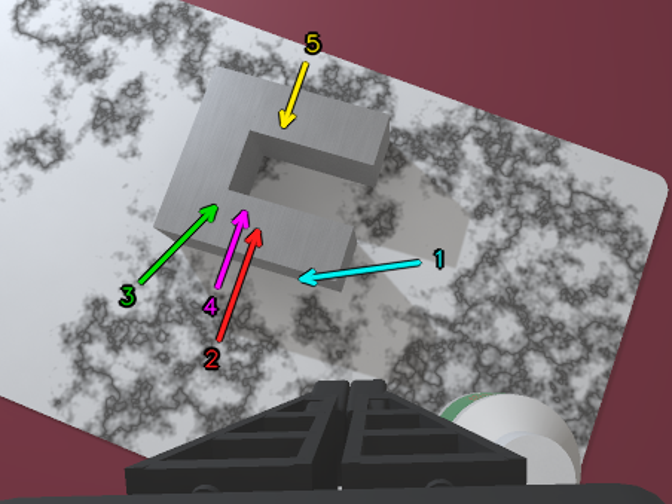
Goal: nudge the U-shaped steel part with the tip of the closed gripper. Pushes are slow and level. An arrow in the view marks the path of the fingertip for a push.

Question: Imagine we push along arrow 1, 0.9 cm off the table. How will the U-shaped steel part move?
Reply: It slides, and turns clockwise by about 25° (seen from above).
